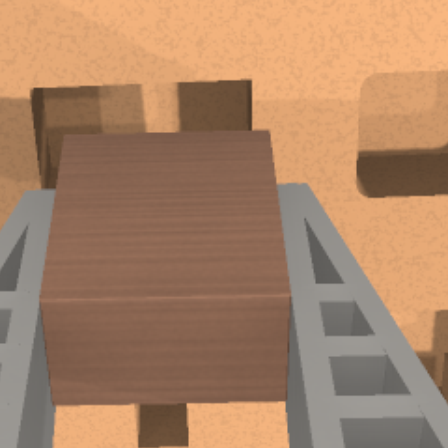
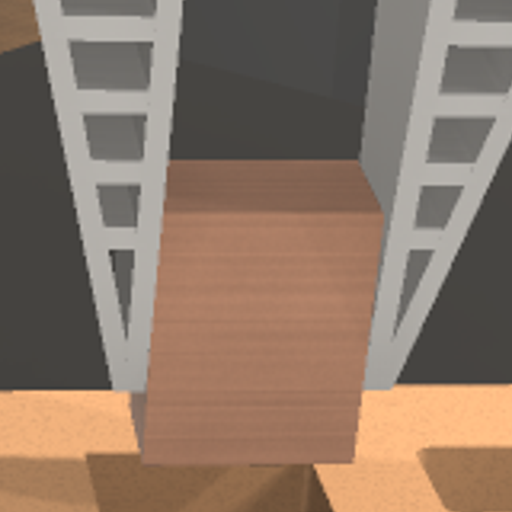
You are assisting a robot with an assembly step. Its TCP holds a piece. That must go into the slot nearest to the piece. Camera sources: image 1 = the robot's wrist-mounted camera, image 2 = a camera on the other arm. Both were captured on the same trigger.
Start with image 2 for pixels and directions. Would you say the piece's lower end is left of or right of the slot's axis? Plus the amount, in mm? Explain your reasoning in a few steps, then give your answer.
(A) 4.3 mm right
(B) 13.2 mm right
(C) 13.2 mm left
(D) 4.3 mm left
Leading end at x=239, y=434, slot at x=207, y=484
Gap along the axis ≈ 9.6 mm
Pushed straight in, it lands at x=234, y=488
Its miss has a component of 27.4 px right
Scale that way ≈ 6.35 px/mm
Offset = 27.4 / 6.35 = 4.3 mm
Final answer: A
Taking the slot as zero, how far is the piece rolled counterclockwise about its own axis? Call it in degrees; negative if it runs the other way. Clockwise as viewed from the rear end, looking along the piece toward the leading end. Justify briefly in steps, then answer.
Across its leading end, its midline runs from x=135, y=435 to x=341, y=433
Matched to the slot, that would run from x=135, y=436 to x=341, y=432
So it's rolled about 1° clockwise
Final answer: -1
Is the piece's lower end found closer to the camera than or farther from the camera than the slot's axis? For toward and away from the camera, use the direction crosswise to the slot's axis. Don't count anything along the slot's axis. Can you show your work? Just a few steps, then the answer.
Image 2: leading end at x=239, y=434, slot at x=207, y=484
Image 1: leading end at x=168, y=181, slot at x=144, y=146
Let g be the gap along the axis, d the offset away from image 2's camera, and s the offset to the right in image 2
s ≈ 4.3 mm
In image 2 it looks 8.1 mm out along the axis: 0.89 g + 0.46 d = 8.1
In image 1 it looks 5.6 mm out along the axis: 0.46 g - 0.88 d + 0.09 s = 5.6
Solving: g = 9.6 mm, d = -0.9 mm
Final answer: Closer
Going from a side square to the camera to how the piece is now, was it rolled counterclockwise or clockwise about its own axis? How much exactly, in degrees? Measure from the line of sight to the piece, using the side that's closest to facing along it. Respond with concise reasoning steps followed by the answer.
Across its leading end, its midline runs from x=135, y=435 to x=341, y=433
Square to the camera, that would run from x=135, y=425 to x=343, y=443
So it's rolled about 11° counterclockwise
Final answer: Counterclockwise, 11°
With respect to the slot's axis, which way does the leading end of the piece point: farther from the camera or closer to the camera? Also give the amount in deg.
Farther, 4°
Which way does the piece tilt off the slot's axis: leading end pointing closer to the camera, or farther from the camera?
Farther
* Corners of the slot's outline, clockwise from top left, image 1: x=29, y=88, x=251, y=79, x=253, y=201, x=43, y=209
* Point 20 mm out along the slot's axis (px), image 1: x=141, y=206
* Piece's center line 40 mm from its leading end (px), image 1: x=167, y=345
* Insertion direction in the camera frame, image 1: [0.00, -0.52, 0.85]
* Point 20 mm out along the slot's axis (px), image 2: x=215, y=368
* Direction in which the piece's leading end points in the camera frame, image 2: [-0.05, 0.83, 0.55]
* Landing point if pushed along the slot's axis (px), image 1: x=168, y=154
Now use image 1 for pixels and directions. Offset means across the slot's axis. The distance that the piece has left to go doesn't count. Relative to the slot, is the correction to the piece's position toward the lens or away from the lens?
Toward the lens
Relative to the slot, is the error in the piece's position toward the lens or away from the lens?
Away from the lens
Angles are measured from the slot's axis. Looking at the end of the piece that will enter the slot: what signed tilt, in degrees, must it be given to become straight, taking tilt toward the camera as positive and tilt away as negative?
-4°
